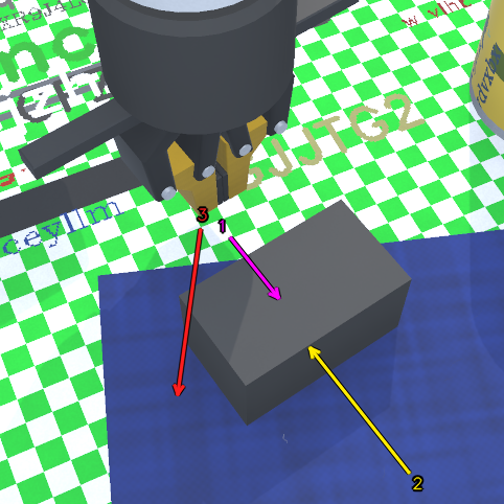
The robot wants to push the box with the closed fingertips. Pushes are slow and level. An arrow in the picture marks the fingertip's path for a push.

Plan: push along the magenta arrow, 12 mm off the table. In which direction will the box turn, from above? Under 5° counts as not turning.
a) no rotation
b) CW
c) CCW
a
